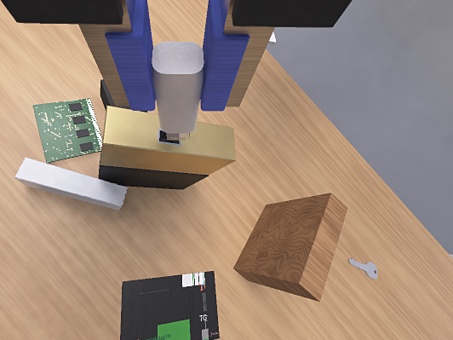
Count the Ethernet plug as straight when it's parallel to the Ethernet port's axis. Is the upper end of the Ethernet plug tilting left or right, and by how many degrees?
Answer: Left, 19 degrees

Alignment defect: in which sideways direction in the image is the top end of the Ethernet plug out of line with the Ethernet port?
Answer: Left

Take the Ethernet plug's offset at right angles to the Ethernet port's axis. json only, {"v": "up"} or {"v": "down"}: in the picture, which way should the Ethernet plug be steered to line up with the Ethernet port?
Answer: {"v": "up"}

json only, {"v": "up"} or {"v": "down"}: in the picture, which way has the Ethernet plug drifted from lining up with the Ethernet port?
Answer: {"v": "down"}

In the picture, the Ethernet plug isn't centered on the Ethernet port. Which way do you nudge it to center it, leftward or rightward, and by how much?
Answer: Leftward, 1 mm

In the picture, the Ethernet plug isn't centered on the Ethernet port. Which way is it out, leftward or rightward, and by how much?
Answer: Rightward, 1 mm
